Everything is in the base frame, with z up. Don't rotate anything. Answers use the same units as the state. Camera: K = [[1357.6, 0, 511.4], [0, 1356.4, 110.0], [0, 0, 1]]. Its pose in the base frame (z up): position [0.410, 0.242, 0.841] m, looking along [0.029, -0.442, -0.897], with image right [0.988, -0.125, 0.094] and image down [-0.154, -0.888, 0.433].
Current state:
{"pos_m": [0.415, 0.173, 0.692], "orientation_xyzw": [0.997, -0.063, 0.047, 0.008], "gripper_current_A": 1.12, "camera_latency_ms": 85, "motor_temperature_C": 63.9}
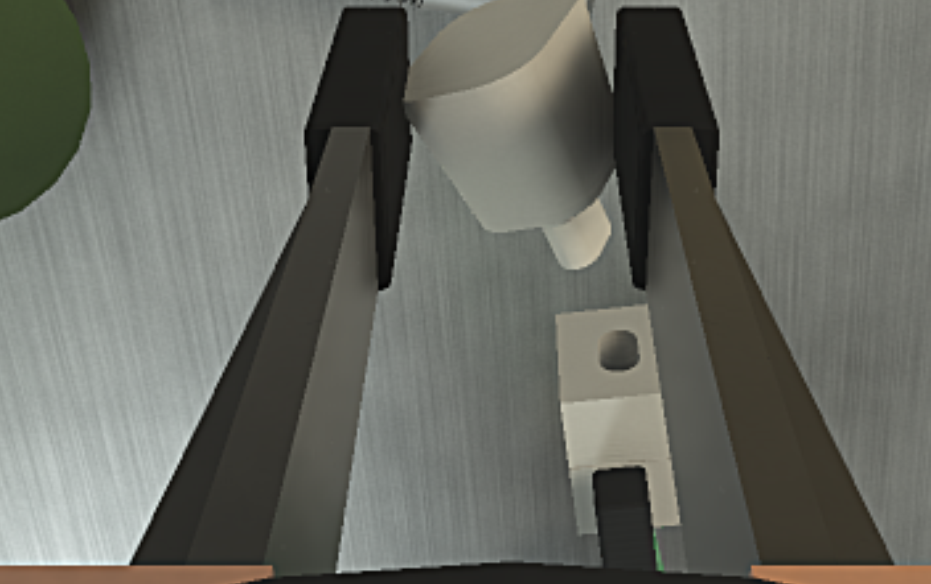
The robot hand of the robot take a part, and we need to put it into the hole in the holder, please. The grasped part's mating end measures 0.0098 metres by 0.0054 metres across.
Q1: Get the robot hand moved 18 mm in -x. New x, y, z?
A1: [0.397, 0.173, 0.692]
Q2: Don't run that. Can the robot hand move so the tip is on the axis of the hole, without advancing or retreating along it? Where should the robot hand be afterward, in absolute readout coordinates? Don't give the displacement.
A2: [0.419, 0.173, 0.675]
